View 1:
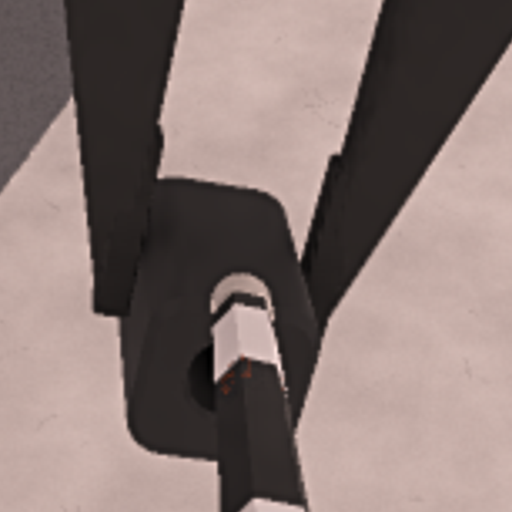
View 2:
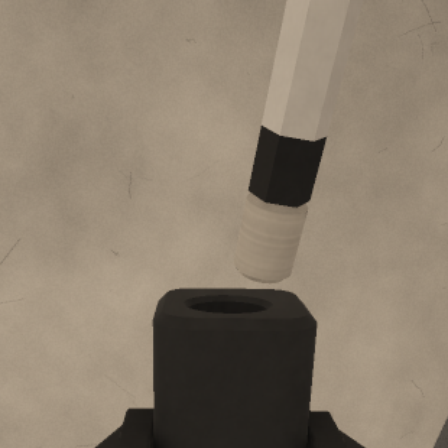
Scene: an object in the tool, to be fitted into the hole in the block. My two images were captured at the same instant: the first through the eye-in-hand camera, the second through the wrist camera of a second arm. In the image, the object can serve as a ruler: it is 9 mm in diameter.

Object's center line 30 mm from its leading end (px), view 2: [312, 51]
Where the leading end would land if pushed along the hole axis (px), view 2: [258, 328]
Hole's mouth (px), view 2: [227, 303]
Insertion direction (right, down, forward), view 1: [-0.06, -0.62, 0.78]
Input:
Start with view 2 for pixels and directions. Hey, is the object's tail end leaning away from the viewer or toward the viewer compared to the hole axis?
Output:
Toward
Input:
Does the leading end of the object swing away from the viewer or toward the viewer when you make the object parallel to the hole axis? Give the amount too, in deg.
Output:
Toward, 15°
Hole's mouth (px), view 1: [232, 380]
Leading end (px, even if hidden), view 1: [240, 301]
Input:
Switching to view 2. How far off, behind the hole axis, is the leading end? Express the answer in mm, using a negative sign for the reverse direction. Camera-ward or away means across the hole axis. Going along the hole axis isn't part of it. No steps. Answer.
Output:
-19
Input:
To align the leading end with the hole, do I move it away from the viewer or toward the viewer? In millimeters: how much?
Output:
Away, 19 mm
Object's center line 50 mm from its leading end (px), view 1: [251, 391]
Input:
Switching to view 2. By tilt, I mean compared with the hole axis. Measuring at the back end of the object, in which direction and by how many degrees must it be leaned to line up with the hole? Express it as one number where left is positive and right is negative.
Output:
+9°
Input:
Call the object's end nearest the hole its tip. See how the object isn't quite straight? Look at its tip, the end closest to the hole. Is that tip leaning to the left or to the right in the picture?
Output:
Left
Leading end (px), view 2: [261, 273]
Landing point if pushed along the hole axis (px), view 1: [235, 274]
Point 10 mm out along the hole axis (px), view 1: [238, 414]
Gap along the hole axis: 9 mm
